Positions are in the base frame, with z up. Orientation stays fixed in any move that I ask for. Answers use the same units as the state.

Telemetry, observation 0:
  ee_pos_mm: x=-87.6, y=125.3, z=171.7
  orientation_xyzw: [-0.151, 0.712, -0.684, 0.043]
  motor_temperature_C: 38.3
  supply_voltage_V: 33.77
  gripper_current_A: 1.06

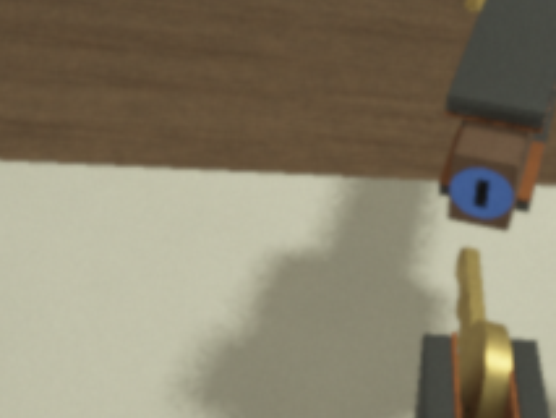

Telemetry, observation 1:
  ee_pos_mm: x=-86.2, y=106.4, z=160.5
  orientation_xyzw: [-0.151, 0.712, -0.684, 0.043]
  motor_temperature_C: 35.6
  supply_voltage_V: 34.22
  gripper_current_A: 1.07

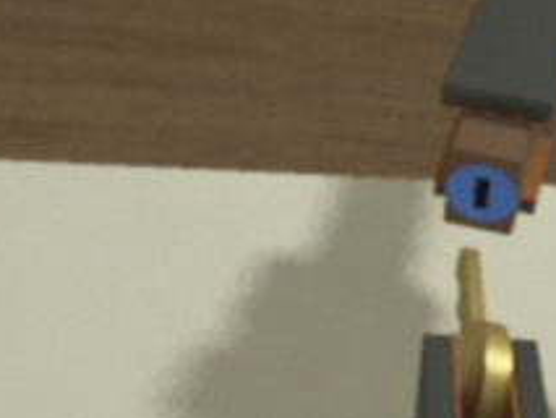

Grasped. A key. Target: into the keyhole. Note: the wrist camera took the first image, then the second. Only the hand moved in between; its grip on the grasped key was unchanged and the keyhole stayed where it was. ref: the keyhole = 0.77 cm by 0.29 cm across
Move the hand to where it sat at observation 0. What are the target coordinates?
x=-87.6, y=125.3, z=171.7
